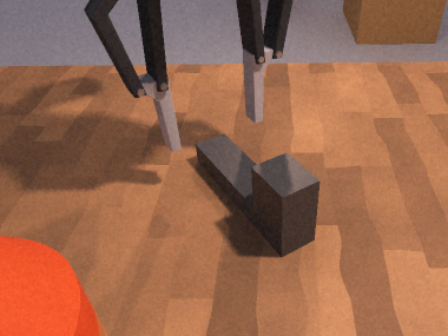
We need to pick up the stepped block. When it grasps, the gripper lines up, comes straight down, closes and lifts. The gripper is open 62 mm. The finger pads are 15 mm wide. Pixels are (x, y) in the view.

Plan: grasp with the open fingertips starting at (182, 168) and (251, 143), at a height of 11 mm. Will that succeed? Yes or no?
Yes
